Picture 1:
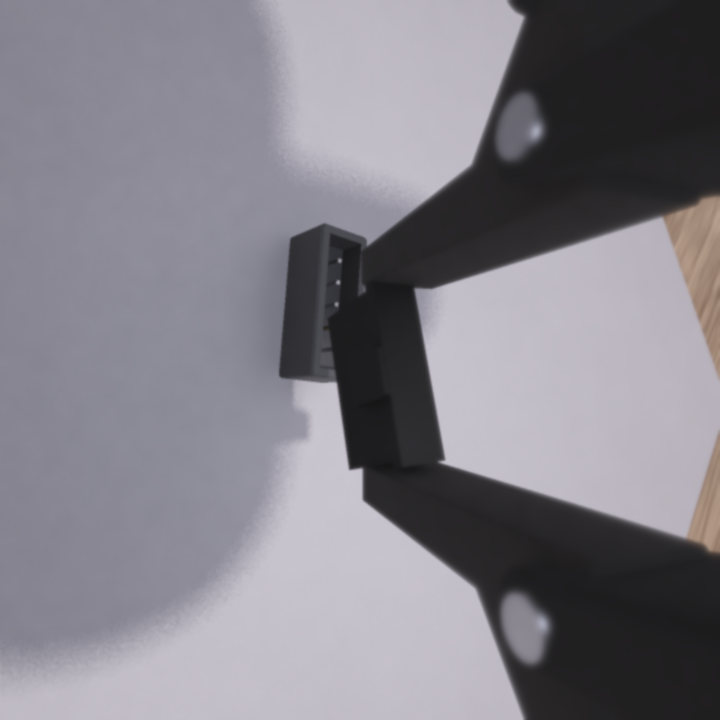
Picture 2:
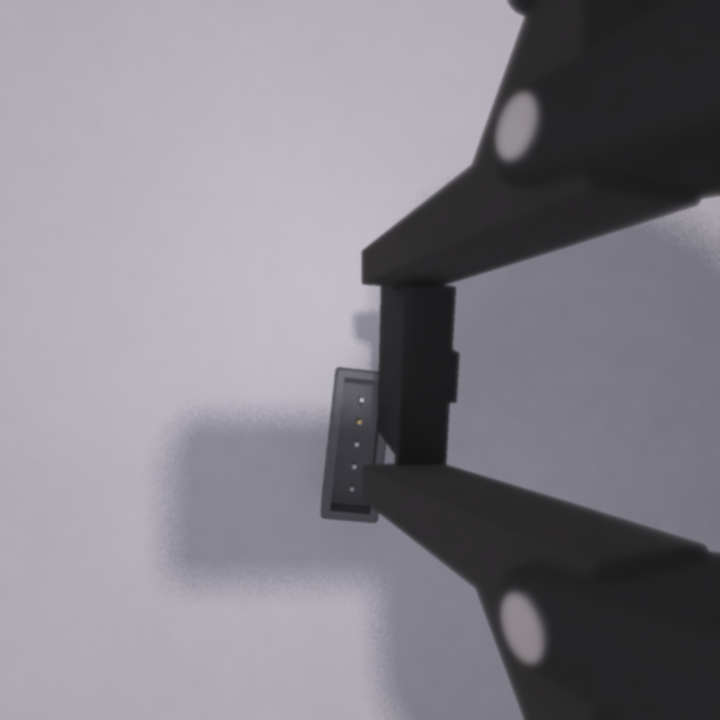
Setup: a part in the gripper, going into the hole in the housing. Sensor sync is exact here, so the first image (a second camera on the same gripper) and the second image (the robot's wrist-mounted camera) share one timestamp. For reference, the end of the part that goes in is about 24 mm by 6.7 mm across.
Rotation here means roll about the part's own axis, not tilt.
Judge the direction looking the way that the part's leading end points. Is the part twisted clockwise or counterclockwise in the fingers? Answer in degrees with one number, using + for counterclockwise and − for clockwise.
2

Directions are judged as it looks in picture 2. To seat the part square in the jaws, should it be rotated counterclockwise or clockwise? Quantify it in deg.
2 degrees clockwise

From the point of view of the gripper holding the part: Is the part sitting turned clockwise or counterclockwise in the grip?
counterclockwise

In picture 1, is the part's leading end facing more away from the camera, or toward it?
away

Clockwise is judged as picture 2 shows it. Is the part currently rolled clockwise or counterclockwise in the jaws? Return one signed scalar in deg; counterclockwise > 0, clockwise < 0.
2
